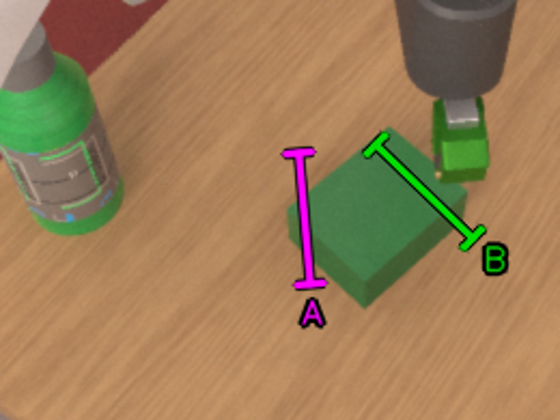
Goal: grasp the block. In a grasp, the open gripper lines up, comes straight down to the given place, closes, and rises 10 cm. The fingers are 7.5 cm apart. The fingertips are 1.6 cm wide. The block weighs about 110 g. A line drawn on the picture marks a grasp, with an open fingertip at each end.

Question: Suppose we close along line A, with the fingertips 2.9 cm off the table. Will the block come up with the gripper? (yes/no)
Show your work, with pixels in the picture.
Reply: Open fingertips: [298, 153] and [310, 284]
Way in: clear.
The fingers overlap it by 0.2 cm from their tips.
They meet a corner or a slope.
That's too steep for friction to hold.
Answer: no
